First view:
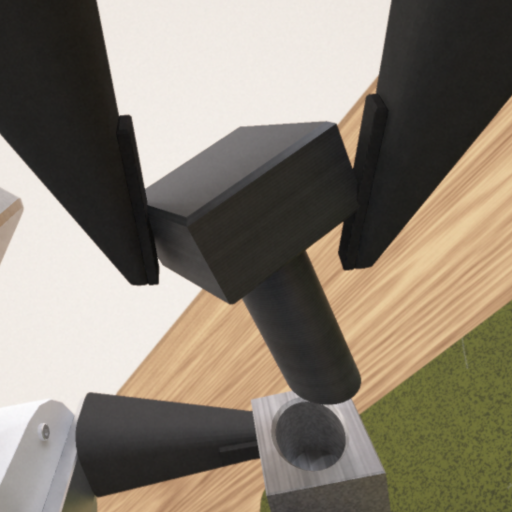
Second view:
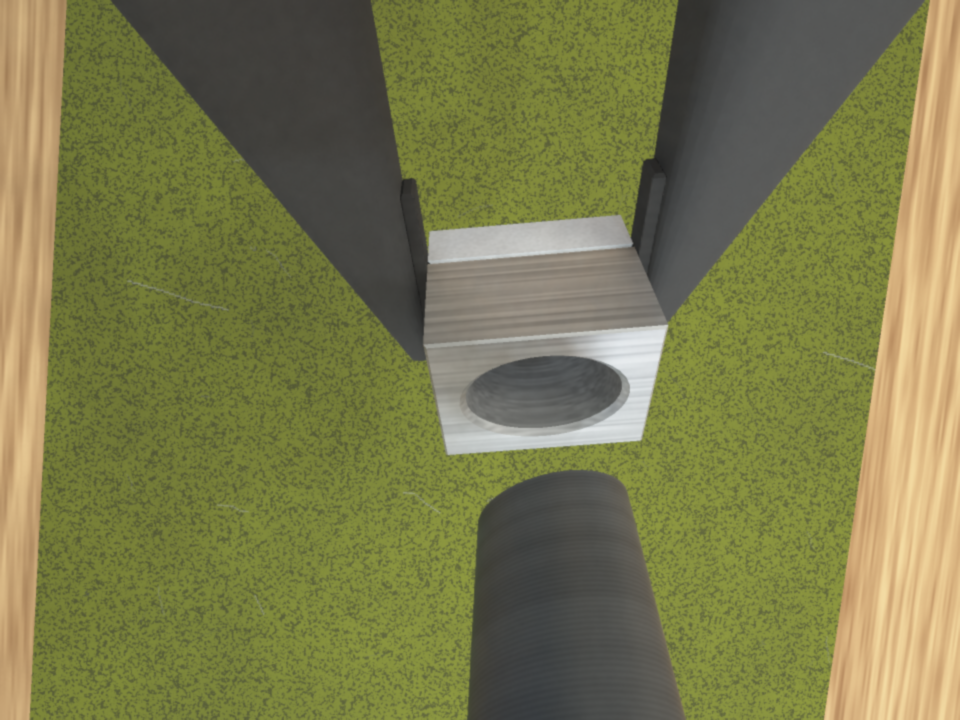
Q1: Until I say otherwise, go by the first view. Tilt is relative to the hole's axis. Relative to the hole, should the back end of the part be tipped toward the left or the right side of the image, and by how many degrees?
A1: Toward the right side, 12.0 degrees
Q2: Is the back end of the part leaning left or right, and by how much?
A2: Left, 12.0°
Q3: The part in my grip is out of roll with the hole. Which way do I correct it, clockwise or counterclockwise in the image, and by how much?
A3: Clockwise, by 26.1°.
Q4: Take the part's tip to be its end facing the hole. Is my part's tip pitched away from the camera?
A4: Yes.
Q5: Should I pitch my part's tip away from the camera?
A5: No.
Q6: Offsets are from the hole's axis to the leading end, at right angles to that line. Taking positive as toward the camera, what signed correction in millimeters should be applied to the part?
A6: -0.6 mm
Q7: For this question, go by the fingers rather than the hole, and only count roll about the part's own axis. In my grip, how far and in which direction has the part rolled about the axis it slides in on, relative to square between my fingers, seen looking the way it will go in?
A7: 27.4° counterclockwise
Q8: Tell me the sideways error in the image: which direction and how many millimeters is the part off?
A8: Right, 5.4 mm
